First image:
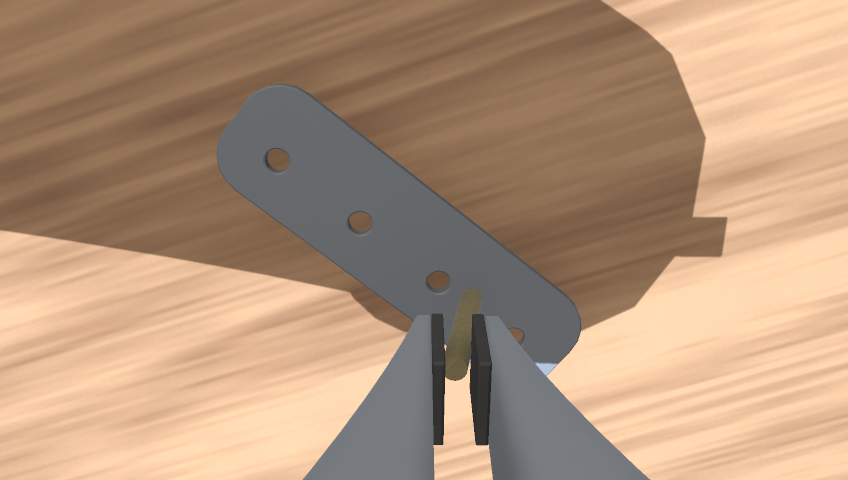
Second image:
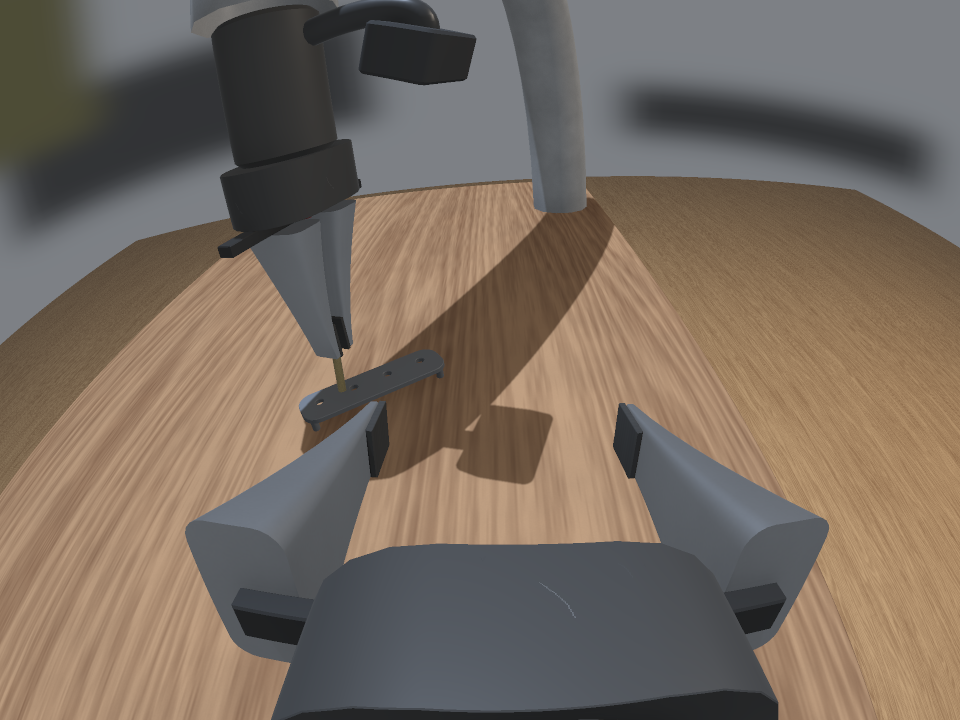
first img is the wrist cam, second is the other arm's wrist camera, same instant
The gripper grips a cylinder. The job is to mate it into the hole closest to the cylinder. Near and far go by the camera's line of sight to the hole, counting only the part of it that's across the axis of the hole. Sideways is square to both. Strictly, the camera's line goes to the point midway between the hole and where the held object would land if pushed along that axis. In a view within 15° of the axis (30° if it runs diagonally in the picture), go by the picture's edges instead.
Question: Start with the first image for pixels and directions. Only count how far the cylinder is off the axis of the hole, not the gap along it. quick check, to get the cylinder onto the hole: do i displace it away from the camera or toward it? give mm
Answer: toward the camera, 3.6 mm
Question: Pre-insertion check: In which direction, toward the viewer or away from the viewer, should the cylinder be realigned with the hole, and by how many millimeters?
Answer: Toward the viewer, 3.6 mm
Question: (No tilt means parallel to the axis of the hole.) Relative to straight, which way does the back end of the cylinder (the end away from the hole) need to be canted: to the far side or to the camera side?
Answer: Far side
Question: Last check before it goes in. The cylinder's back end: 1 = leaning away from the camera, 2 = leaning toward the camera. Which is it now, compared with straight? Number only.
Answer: 2
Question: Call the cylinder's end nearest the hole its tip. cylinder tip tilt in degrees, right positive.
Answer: 8
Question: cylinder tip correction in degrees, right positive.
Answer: -8
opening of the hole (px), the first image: (438,282)
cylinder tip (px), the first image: (471,298)
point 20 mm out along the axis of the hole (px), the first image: (439,316)
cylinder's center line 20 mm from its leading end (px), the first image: (462,333)
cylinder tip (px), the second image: (342,390)
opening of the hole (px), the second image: (353,387)
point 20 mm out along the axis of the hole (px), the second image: (346,361)
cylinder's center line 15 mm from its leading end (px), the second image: (338,369)
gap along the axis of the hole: 3.2 mm
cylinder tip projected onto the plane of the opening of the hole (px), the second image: (343,394)
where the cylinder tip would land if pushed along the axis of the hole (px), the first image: (470,293)
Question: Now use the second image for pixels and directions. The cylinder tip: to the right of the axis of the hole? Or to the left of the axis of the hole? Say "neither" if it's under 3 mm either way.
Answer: left
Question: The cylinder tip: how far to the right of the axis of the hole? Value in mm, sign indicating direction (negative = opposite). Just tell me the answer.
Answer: -7.5
